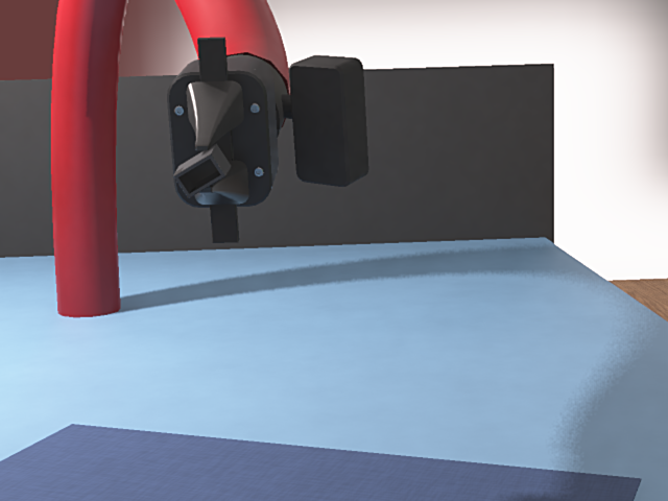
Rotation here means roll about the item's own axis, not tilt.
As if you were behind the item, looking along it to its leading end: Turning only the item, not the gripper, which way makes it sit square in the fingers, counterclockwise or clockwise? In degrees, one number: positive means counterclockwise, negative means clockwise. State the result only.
29
